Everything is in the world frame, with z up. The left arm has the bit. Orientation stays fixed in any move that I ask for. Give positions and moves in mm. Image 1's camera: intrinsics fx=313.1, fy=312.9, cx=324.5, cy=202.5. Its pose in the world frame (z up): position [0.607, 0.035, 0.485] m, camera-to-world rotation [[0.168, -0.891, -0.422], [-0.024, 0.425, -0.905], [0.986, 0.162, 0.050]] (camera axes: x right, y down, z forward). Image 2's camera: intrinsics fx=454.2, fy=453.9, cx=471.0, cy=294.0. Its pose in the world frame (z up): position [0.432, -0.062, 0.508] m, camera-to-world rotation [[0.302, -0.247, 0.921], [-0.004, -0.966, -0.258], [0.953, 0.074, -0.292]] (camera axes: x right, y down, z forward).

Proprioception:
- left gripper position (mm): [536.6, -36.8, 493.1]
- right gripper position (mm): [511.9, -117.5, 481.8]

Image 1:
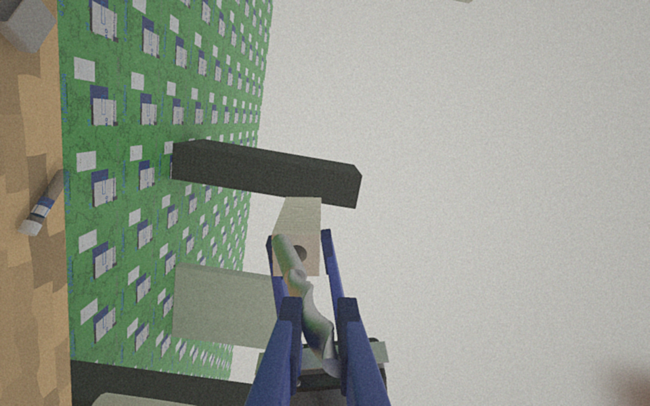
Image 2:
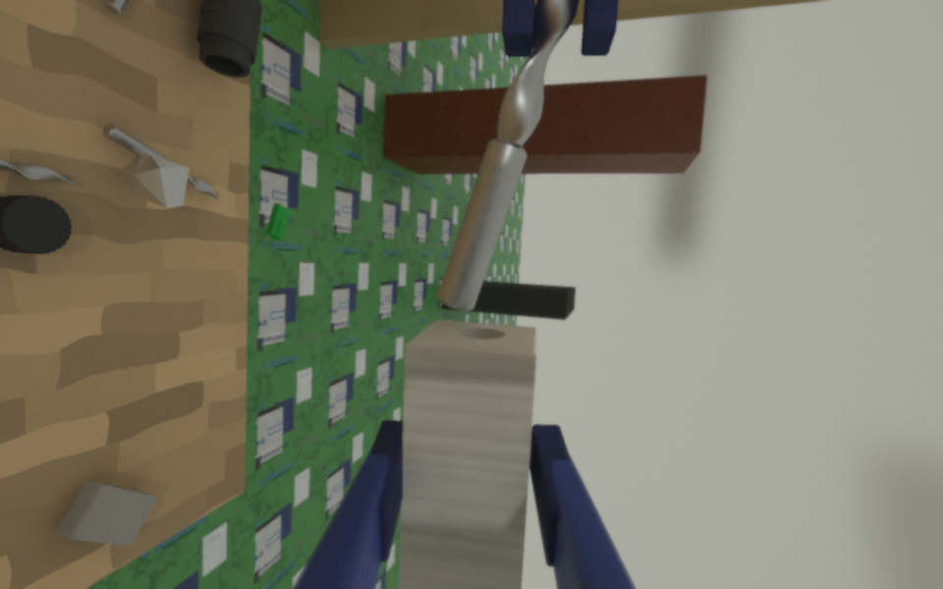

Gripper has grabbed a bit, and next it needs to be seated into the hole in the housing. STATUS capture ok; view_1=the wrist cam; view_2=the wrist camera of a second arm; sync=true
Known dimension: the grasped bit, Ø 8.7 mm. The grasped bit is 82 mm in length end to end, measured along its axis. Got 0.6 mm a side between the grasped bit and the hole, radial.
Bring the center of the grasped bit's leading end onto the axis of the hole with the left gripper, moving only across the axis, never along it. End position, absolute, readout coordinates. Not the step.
[529.5, -35.9, 501.7]
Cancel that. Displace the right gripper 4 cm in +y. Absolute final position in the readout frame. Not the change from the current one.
[511.9, -77.5, 481.8]
